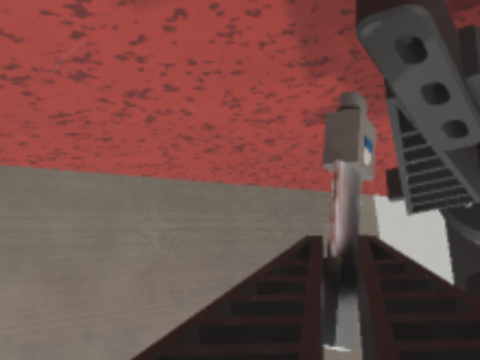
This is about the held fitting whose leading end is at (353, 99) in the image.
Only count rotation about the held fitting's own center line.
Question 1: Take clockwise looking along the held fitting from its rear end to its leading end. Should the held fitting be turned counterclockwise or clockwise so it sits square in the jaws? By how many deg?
Clockwise, 22°
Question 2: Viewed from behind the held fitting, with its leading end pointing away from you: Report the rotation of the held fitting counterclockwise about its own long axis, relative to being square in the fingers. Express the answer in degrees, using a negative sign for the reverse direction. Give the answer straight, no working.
22
